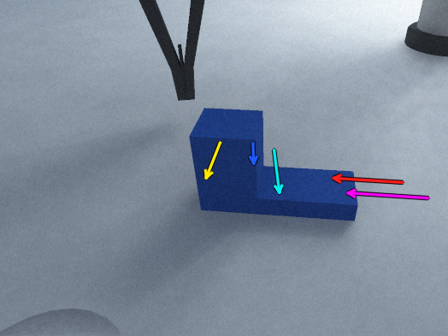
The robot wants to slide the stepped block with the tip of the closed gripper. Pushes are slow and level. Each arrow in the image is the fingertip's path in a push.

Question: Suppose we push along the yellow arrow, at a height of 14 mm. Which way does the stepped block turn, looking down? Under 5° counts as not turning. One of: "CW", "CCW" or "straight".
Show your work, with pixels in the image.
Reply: The push goes from [220, 142] to [206, 177].
In the image, it goes mostly down.
The center of mass is at [253, 170]. Projected to the push's height, it's at [253, 178].
The push's line passes left of the center of mass.
Pushing down, left of the center of mass, turns it counterclockwise.
Answer: CCW
